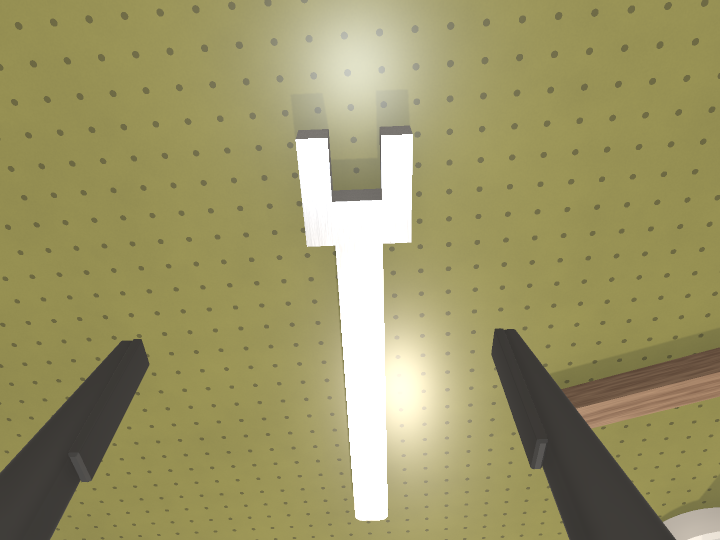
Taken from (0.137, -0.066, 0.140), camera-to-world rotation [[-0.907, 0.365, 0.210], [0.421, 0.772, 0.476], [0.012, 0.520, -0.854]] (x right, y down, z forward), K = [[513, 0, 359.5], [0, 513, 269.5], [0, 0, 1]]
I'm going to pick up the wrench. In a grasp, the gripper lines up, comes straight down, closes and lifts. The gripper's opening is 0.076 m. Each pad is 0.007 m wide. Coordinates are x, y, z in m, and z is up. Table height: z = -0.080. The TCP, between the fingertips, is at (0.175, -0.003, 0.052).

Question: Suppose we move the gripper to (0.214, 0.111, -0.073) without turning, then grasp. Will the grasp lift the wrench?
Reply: Yes
